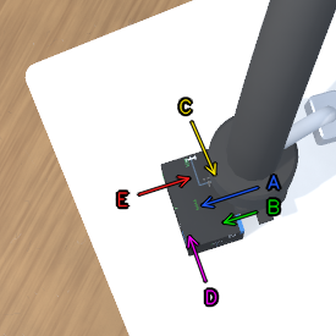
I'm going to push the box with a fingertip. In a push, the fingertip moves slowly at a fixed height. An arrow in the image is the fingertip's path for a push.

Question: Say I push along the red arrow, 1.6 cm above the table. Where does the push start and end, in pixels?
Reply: From [138, 194] to [188, 178]

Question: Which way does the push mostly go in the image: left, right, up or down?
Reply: right

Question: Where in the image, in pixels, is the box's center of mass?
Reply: [202, 202]

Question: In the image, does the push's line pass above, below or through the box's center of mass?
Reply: Above it

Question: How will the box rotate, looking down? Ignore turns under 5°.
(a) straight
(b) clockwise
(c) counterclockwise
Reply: b
